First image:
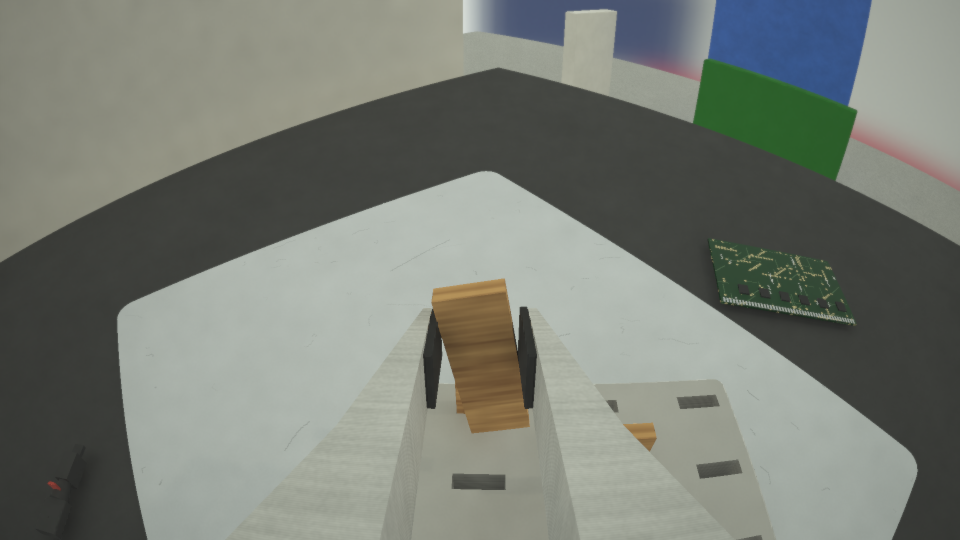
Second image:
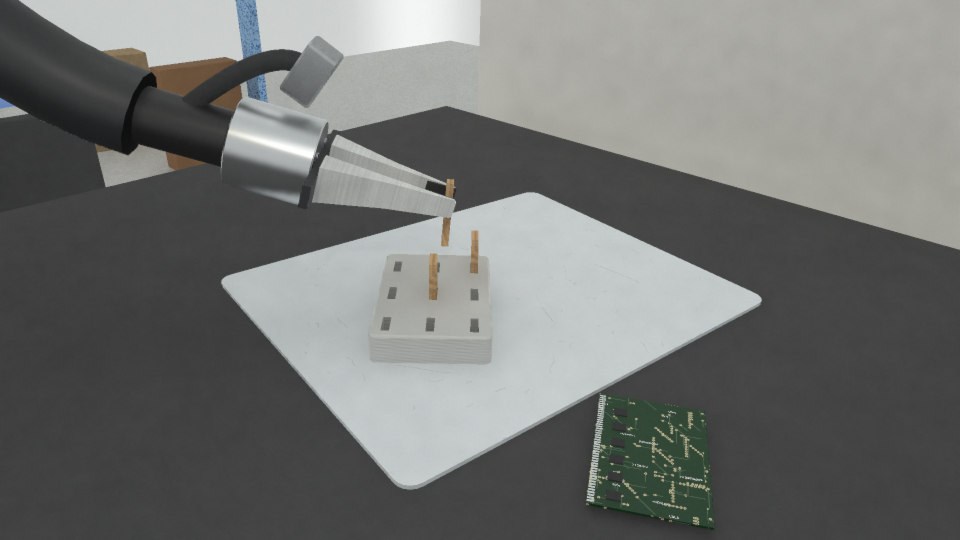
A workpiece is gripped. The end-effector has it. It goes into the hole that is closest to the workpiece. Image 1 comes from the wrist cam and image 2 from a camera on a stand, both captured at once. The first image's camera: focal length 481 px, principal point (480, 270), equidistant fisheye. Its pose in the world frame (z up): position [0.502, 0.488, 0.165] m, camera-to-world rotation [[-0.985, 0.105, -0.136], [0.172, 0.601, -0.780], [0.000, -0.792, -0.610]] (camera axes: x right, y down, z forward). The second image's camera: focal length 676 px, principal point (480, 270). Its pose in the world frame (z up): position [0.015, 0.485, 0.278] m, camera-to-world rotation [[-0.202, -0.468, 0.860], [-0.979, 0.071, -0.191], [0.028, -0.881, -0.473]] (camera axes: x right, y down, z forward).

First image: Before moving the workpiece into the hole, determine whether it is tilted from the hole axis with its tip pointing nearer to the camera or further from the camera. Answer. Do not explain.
Nearer
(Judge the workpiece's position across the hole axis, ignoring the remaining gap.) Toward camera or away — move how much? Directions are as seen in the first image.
7.1 mm toward the camera.
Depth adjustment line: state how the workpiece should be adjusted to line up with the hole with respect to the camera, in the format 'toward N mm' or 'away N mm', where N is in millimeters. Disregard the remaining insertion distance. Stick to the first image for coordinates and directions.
toward 7.1 mm
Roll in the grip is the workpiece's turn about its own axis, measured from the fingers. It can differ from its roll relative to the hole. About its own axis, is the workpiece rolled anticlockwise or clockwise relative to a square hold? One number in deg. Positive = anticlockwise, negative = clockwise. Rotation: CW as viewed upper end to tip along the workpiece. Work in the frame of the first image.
-0.4
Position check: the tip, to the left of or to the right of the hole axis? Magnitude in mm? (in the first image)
6.1 mm right
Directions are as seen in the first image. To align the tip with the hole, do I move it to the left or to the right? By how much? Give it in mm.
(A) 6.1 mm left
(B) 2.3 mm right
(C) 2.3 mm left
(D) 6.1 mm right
A
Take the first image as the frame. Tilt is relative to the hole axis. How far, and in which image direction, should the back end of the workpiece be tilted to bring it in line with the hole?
10.4° to the right
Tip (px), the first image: (500, 423)
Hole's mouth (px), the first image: (478, 481)
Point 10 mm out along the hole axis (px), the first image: (478, 467)
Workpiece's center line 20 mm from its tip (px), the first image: (489, 377)
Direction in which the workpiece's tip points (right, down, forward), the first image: [0.18, 0.83, 0.53]
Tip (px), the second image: (444, 243)
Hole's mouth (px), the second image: (436, 267)
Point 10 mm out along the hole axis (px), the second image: (436, 256)
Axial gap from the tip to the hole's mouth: 24.4 mm
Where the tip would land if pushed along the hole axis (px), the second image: (444, 271)
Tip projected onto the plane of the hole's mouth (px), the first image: (498, 463)
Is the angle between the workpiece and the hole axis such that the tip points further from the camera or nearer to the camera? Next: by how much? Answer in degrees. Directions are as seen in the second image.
10.1 deg nearer
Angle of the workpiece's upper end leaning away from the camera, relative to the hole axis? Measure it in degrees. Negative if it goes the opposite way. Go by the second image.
10.1
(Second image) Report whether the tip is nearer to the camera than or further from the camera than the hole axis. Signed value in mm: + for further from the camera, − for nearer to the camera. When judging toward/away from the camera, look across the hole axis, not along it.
-6.5
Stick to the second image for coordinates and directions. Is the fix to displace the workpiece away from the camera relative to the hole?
Yes
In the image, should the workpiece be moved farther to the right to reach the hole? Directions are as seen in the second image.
No
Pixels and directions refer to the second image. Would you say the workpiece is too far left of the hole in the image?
No
